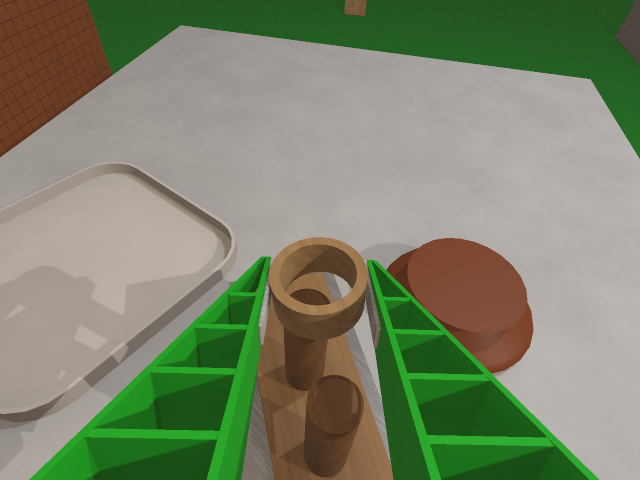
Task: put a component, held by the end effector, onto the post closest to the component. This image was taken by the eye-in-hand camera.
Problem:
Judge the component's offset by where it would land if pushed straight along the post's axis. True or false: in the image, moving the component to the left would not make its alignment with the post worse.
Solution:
True
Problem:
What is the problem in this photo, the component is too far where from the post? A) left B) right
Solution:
B
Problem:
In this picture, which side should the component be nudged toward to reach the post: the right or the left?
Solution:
It should be nudged toward the left.
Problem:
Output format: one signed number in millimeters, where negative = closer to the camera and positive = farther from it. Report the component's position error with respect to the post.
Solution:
-0.8
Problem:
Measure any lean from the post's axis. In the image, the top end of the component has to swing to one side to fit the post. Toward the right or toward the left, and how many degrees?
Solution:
Toward the right, 4°
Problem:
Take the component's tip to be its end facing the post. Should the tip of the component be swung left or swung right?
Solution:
It should be swung left.
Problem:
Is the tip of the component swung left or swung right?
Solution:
It's swung right.
